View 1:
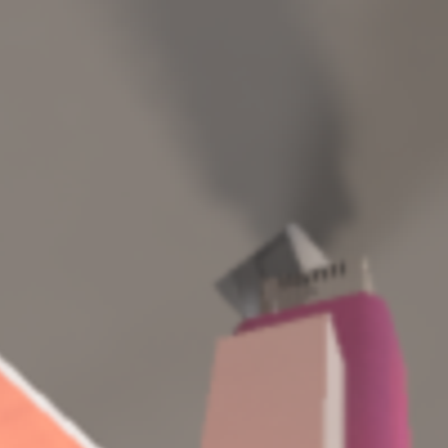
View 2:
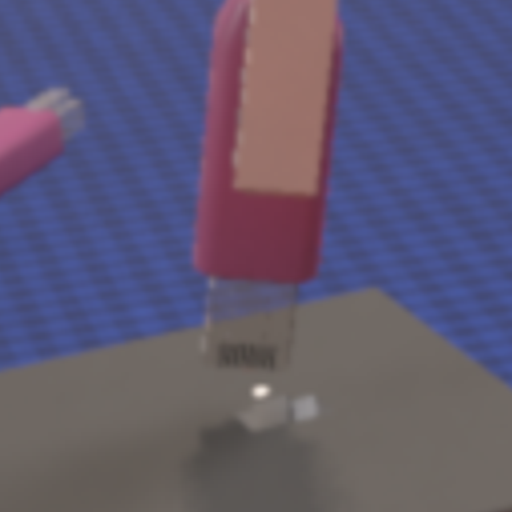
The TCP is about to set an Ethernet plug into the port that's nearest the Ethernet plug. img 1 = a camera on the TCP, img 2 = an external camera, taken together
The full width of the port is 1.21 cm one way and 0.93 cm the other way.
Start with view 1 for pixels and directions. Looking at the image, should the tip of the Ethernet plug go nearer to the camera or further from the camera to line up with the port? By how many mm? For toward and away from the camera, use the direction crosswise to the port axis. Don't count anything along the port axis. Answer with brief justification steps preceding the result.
View 1: tip at [320, 293], port at [270, 274]
View 2: tip at [245, 358], port at [283, 413]
Let g be the gap along the axis, d the offset away from view 1's camera, and s the offset to the right in view 1
s ≈ 4.5 mm
In view 1 it looks 3.9 mm out along the axis: 0.5 g + 0.87 d - 0.02 s = 3.9
In view 2 it looks 8.0 mm out along the axis: 0.93 g + 0.38 d - 0.01 s = 8.0
Solving: g = 8.9 mm, d = -0.5 mm
Answer: Further, 0.5 mm

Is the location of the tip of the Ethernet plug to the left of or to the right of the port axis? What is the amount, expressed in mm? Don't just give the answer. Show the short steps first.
Tip at [320, 293], port at [270, 274]
Gap along the axis ≈ 8.9 mm
Pushed straight in, it lands at [305, 256]
Its miss has a component of 38.6 px to the right
Scale that way ≈ 8.62 px/mm
Offset = 38.6 / 8.62 = 4.5 mm
Answer: Right, 4.5 mm

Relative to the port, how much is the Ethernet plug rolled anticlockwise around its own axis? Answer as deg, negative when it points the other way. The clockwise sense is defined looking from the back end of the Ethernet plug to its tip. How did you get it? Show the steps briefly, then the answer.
Across its tip, its midline runs from [270, 305] to [370, 281]
Matched to the port, that would run from [279, 321] to [362, 265]
So it's rolled about 22° clockwise
Answer: -22

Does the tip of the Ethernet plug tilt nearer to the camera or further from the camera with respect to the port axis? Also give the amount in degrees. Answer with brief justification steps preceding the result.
Tip at [320, 293]
10 mm back along its center line: [319, 332]
If it were straight, that would be at [338, 339]
The difference has a component of 12.0 px nearer to the camera
At about 7.91 px/mm, that's 12.0 / 7.91 = 1.5 mm
Its back end leans asin(1.5 / 10) = 9° that way, so its tip points further from the camera
Answer: Further, 9°

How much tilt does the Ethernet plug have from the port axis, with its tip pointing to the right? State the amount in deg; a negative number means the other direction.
10

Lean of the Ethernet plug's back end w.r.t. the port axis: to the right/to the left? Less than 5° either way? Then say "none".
Left
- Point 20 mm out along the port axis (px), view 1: [302, 363]
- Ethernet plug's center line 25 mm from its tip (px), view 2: [262, 196]
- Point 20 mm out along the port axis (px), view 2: [271, 277]
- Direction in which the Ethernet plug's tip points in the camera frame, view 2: [-0.07, 0.84, 0.54]
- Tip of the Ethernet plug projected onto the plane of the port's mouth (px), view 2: [251, 417]
